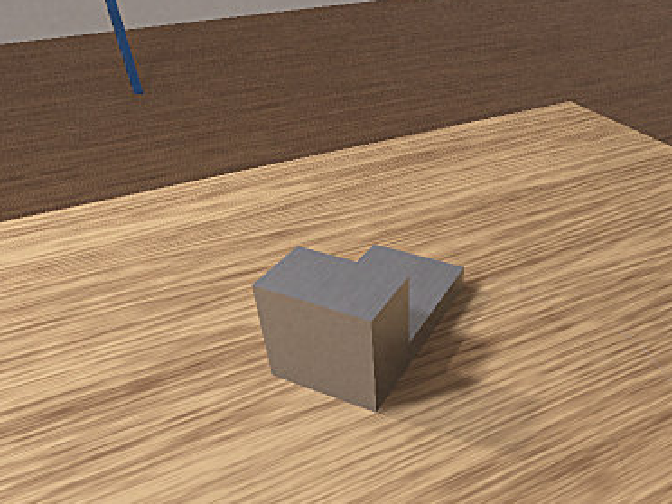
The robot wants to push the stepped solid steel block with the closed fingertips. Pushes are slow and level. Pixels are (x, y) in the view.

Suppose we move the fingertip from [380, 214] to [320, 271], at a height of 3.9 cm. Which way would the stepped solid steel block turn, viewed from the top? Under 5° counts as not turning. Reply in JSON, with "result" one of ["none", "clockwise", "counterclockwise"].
{"result": "counterclockwise"}
